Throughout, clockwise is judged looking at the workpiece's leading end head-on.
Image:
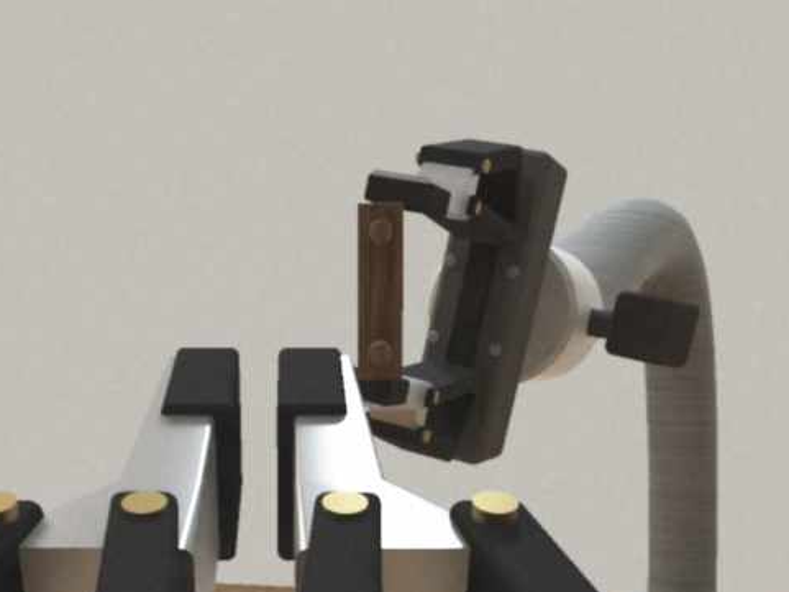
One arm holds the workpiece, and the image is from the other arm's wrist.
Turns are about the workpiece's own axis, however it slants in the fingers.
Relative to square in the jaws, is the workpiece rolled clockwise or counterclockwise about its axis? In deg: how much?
Counterclockwise, 12°
